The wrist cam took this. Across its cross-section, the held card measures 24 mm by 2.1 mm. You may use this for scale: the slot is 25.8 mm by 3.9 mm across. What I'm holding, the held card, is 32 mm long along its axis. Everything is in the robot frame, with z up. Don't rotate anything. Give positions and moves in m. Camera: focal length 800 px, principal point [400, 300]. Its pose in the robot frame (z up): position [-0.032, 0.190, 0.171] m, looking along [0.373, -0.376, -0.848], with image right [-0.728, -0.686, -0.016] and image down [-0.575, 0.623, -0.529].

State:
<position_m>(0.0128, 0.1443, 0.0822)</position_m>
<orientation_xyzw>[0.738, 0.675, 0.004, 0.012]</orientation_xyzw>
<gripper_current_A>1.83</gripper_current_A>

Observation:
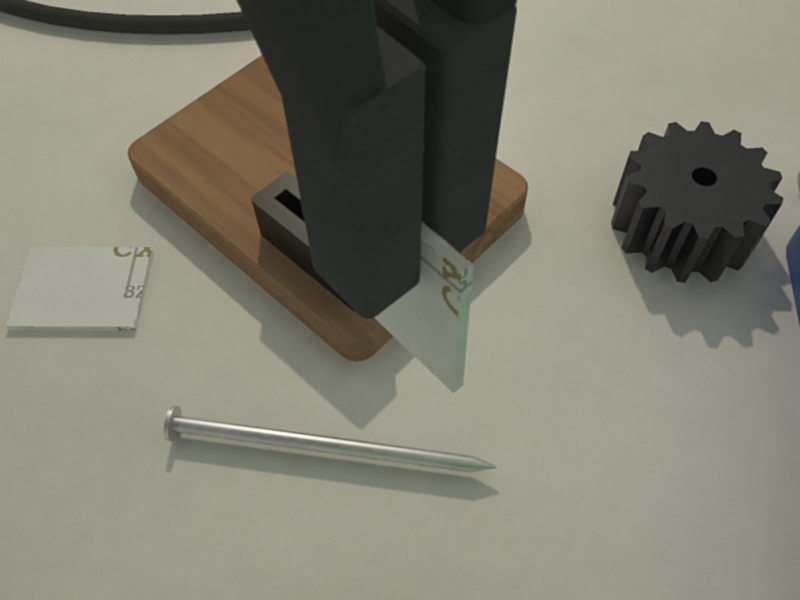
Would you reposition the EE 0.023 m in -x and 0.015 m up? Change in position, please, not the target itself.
(-0.0230, 0.0000, 0.0150)
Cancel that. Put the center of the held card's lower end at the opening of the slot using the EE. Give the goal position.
(0.0621, 0.1220, 0.0483)
